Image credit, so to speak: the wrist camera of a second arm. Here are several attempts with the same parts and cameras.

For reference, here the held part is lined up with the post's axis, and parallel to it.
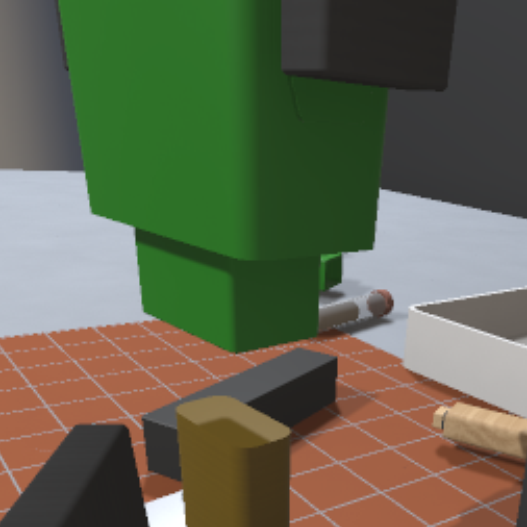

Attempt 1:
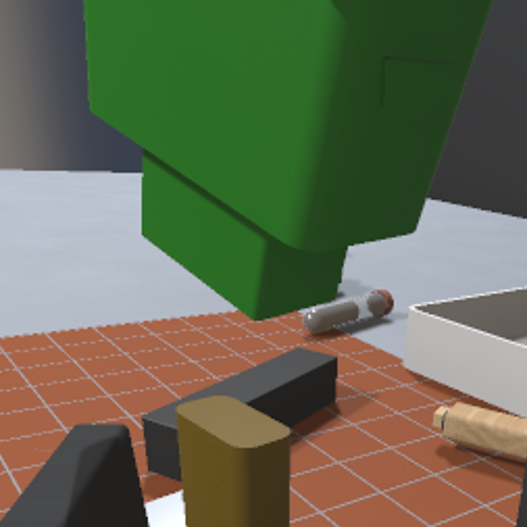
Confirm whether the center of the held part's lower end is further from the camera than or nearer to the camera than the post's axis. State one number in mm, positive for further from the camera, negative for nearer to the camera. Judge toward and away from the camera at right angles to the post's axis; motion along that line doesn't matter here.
-4
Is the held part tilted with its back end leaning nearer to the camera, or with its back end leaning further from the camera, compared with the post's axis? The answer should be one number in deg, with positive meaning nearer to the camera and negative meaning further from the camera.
+15
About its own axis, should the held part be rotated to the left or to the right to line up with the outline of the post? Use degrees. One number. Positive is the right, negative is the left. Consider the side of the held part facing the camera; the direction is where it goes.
-5
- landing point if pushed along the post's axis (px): [243, 428]

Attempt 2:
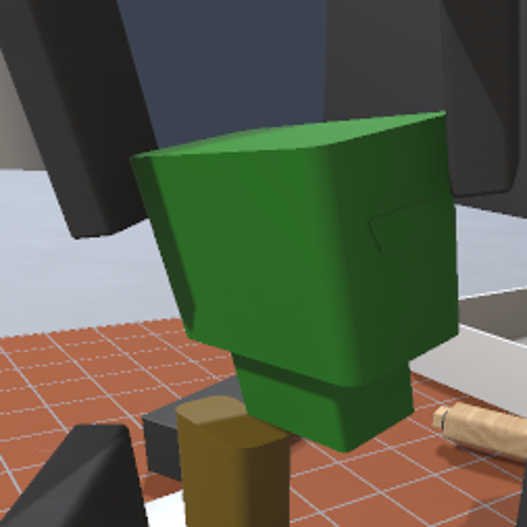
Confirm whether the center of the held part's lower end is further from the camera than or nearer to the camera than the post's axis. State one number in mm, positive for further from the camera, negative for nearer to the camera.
-3
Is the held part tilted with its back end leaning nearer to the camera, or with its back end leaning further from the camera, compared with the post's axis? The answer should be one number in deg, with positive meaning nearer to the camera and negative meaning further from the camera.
+2
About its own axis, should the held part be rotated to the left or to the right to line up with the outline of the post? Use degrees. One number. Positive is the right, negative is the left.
0
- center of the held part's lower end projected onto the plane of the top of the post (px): [326, 428]

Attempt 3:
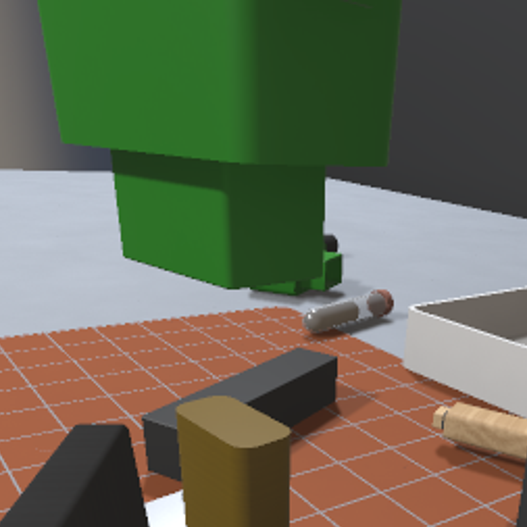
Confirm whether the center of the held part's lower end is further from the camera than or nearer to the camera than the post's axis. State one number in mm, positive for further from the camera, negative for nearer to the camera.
-8
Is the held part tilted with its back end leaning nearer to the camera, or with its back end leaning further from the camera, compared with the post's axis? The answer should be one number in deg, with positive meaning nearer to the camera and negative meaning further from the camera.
-1
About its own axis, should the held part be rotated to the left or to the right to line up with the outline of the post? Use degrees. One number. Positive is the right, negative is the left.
-2
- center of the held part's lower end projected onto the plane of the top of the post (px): [227, 438]

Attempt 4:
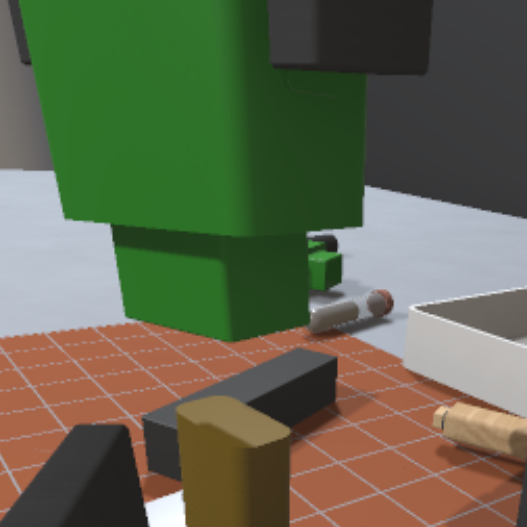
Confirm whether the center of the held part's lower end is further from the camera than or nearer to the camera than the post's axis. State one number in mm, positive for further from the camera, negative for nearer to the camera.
-2
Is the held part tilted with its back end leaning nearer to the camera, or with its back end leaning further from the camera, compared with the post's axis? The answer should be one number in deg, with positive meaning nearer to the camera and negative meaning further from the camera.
-4
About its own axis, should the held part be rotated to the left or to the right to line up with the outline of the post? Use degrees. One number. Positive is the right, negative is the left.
-6
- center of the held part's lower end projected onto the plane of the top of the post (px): [221, 424]

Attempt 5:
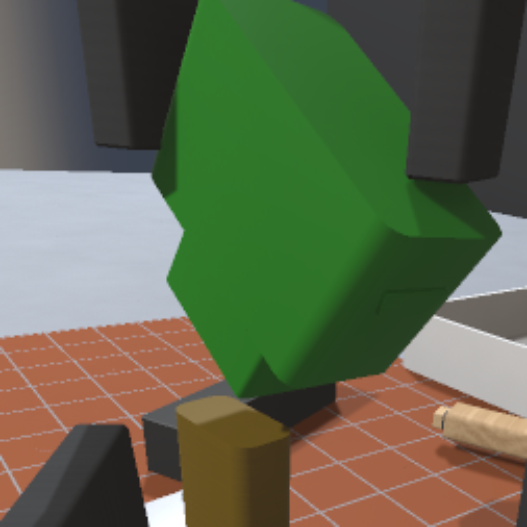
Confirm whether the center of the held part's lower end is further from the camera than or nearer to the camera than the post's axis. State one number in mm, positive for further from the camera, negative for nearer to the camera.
+8
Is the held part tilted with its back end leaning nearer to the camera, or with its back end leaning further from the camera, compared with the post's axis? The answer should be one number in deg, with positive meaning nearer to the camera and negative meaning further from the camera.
+27
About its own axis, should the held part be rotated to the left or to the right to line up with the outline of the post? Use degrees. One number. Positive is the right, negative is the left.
0
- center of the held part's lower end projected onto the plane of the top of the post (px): [242, 403]

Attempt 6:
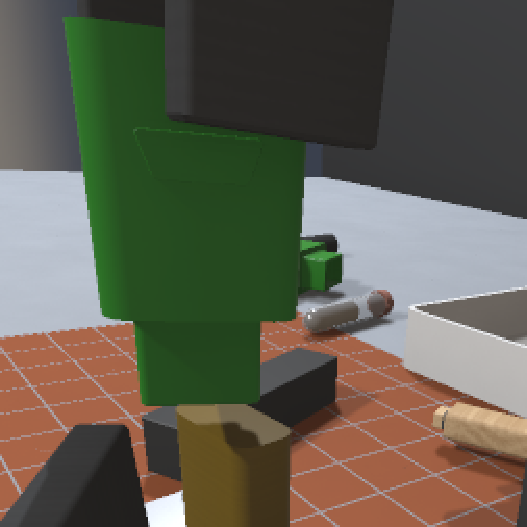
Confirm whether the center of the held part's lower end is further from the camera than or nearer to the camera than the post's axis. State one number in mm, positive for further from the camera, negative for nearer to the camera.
-6
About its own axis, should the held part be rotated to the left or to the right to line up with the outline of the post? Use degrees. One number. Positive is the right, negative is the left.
+28
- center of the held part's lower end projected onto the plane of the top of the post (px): [199, 434]

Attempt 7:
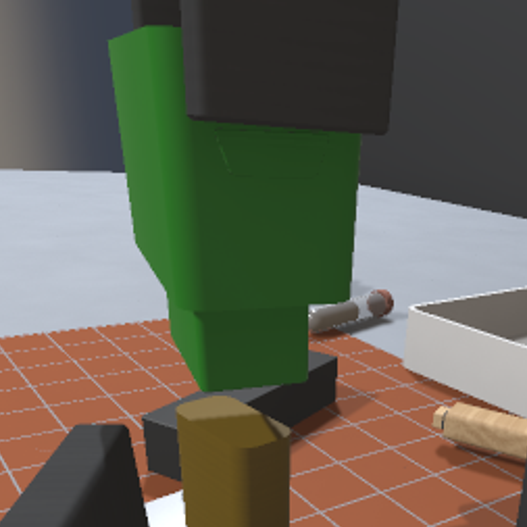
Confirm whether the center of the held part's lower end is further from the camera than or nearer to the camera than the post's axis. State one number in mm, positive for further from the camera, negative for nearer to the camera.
-2
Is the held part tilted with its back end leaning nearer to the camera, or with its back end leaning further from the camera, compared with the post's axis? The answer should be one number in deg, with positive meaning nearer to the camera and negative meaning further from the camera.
+2
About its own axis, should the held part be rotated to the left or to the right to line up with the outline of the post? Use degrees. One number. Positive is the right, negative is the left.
+21
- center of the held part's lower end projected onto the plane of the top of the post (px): [237, 423]
